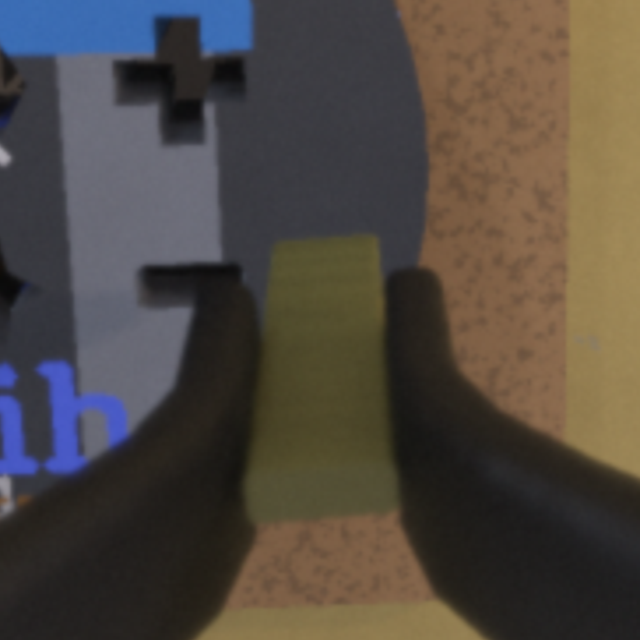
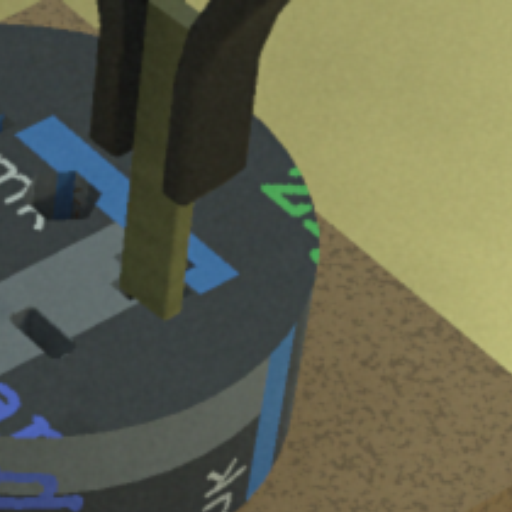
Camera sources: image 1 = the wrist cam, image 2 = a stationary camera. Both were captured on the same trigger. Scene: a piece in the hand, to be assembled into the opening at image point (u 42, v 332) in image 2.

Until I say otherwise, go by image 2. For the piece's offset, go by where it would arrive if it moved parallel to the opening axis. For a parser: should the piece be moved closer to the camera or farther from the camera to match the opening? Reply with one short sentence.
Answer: It should be moved farther from the camera.
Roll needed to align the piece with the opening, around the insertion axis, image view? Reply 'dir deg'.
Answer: cw 3.2
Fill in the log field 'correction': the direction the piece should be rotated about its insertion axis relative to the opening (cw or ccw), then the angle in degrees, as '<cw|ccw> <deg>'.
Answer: cw 3.2
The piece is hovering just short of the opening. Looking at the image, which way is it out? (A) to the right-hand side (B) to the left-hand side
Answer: A
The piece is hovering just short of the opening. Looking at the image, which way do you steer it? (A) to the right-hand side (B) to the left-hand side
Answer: B
